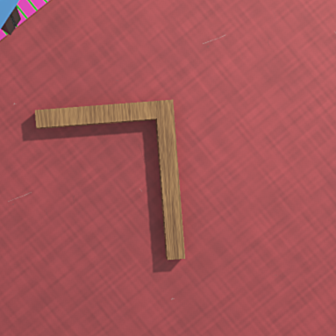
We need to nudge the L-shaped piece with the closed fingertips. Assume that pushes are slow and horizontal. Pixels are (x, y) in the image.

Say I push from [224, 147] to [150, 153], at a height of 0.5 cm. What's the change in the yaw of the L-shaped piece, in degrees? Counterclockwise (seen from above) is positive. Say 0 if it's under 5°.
0
